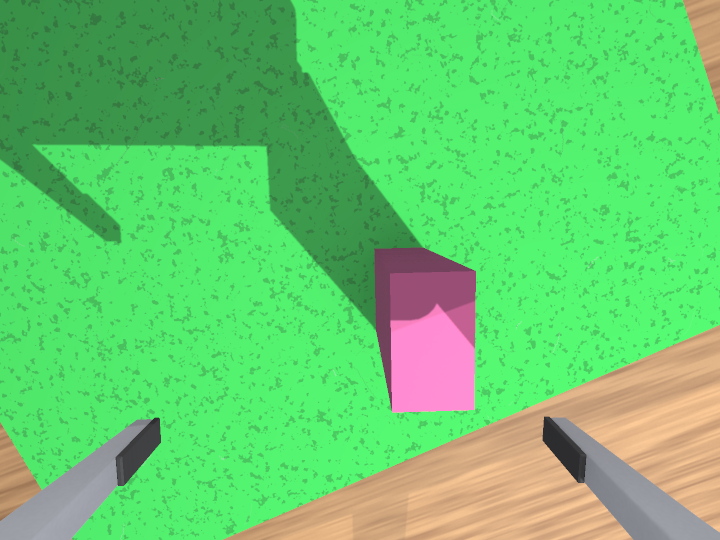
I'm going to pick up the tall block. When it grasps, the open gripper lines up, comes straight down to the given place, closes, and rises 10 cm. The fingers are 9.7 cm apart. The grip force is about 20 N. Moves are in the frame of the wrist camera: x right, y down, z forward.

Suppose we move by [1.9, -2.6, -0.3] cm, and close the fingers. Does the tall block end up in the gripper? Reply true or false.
true

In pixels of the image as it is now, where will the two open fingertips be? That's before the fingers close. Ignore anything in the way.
[233, 328] and [623, 328]

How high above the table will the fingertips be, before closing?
6.8 cm
